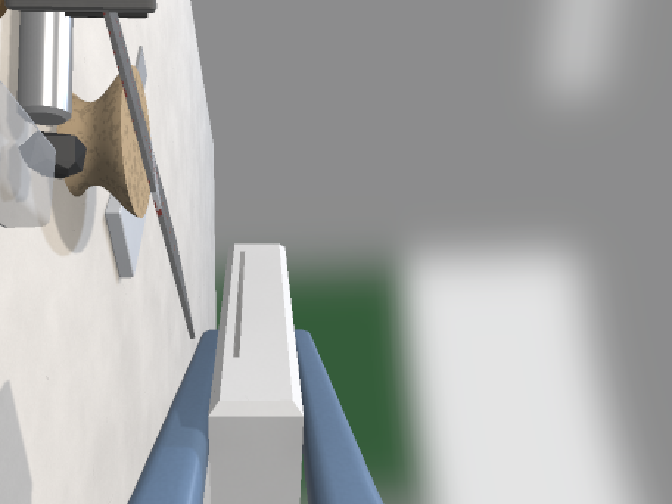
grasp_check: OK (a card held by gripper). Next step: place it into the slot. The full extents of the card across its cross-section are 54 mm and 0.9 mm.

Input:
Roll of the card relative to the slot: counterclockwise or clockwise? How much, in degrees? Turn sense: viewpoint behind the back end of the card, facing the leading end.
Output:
counterclockwise, 12 deg
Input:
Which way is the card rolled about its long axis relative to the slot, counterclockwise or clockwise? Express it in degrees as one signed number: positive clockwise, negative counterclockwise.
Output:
-12
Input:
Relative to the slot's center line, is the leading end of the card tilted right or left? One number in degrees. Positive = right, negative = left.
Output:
11
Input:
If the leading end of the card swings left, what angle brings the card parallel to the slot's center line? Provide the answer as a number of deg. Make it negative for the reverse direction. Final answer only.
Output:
11
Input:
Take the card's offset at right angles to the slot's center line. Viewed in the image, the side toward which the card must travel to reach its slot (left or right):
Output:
Right
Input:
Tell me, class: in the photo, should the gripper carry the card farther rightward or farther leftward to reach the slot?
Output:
It should carry it farther rightward.
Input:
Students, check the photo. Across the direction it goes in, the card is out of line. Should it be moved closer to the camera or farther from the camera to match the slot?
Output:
Farther
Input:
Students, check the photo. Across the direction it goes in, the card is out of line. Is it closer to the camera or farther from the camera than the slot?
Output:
Closer
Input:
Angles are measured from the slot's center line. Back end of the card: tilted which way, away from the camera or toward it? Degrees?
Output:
Away from the camera, 3°
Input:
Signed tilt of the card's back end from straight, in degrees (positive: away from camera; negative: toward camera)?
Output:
+3°
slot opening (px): [240, 295]
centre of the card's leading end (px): [182, 280]
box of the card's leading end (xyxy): [173, 242, 194, 336]
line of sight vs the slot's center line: 61 deg
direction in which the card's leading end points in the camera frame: [0.19, 0.93, 0.32]
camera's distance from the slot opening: 14.8 cm
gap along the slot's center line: 11.8 mm
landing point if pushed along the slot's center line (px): [184, 325]
